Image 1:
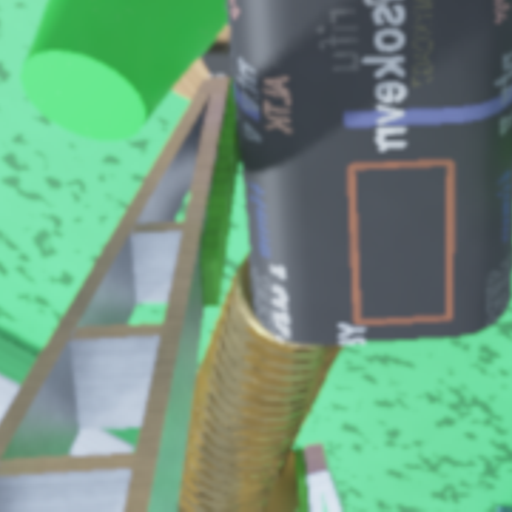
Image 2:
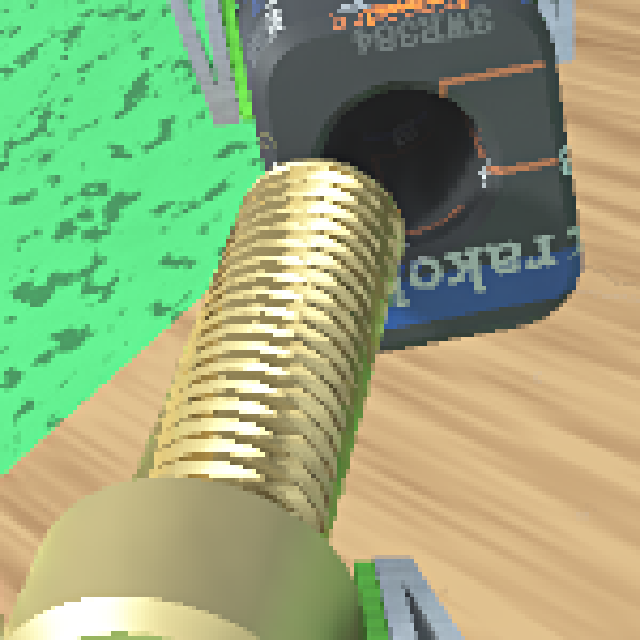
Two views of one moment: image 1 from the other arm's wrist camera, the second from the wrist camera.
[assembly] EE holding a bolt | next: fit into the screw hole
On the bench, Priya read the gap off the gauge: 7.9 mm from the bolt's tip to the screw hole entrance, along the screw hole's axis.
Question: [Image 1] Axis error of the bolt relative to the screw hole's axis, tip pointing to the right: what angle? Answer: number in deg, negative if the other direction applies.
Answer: 16

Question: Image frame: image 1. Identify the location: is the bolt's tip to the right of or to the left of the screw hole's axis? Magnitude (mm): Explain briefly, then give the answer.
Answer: Tip at [300, 284], screw hole at [371, 239]
Gap along the axis ≈ 7.9 mm
Pushed straight in, it lands at [297, 238]
Its miss has a component of 74.4 px to the left
Scale that way ≈ 8.52 px/mm
Offset = 74.4 / 8.52 = 8.7 mm
Final answer: 8.7 mm left

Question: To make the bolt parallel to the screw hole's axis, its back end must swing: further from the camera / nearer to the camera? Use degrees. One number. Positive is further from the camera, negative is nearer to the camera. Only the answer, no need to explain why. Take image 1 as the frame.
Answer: -10
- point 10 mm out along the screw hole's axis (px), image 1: [373, 297]
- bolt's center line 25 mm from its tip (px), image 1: [255, 389]
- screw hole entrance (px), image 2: [405, 173]
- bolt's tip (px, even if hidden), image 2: [322, 227]
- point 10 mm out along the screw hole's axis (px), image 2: [417, 211]
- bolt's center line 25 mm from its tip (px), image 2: [269, 392]
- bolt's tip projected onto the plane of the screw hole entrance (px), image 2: [316, 197]
